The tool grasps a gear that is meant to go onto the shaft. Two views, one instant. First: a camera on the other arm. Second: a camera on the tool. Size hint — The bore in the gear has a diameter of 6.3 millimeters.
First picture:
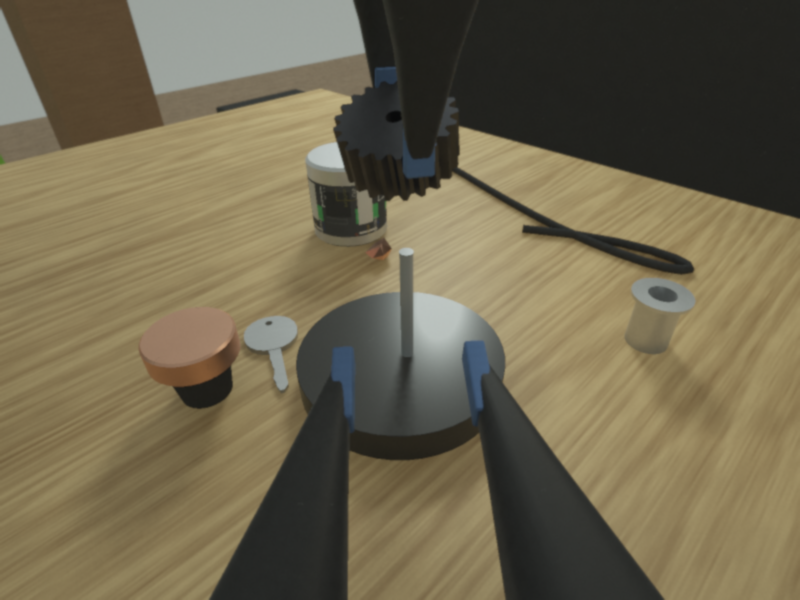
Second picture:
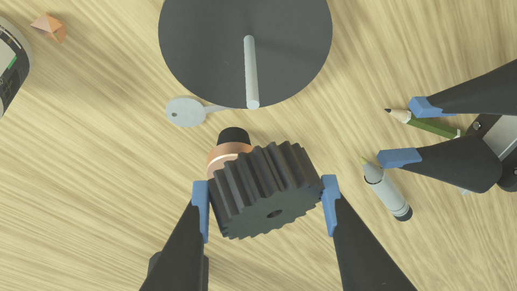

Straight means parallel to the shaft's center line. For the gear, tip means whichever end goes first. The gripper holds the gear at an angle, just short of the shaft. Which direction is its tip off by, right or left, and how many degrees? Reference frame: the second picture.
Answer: Left, 18 degrees

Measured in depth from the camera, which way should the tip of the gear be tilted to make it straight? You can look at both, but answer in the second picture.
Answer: Away from the camera

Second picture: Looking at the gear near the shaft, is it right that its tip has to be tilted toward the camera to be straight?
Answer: No

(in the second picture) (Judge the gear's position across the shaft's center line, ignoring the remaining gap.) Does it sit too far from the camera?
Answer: Yes.

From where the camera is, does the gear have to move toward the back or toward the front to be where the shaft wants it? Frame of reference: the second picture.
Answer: front

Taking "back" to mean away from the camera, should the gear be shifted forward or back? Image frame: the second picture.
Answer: forward
